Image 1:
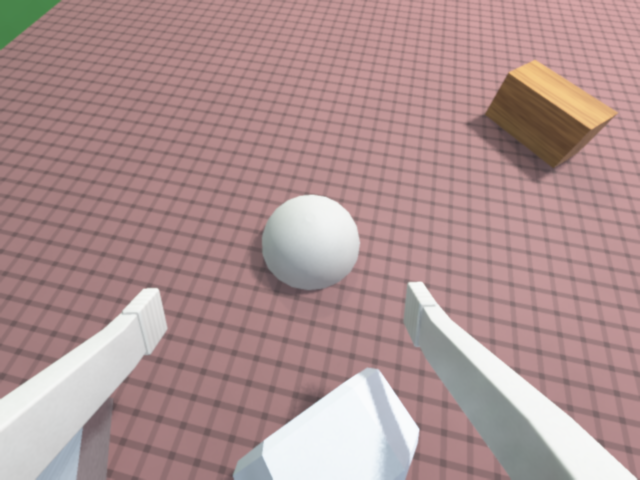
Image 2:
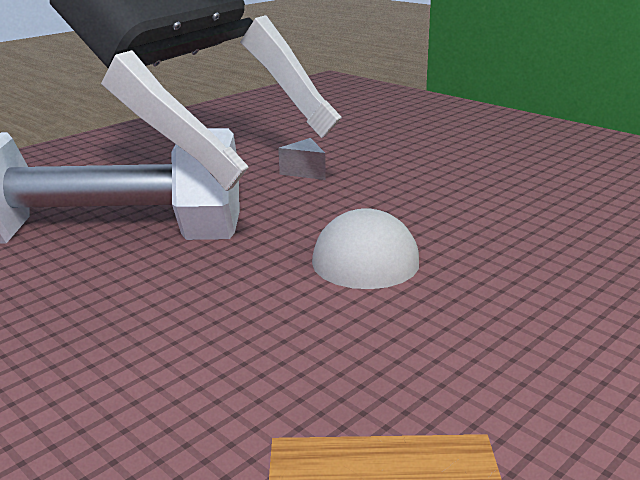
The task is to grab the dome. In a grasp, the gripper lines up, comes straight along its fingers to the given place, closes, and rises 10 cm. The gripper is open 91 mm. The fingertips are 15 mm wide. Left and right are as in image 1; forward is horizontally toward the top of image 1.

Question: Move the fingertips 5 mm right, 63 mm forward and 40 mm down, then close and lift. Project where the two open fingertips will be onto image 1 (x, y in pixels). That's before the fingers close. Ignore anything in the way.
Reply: [227, 222] and [382, 219]

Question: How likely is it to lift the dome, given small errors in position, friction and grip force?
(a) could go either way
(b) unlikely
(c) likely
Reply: c

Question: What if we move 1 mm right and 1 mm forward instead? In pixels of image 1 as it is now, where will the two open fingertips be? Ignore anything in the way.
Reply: [166, 306] and [406, 300]

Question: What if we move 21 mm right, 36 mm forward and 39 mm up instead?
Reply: [207, 165] and [484, 161]

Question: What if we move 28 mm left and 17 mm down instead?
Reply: [112, 320] and [329, 314]

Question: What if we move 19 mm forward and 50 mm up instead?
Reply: [102, 183] and [441, 178]

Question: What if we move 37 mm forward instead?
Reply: [184, 225] and [394, 221]

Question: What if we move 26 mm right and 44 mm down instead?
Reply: [253, 334] and [434, 329]

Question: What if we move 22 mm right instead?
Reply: [224, 309] and [463, 303]

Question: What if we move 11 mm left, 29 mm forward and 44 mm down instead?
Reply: [190, 280] and [358, 277]
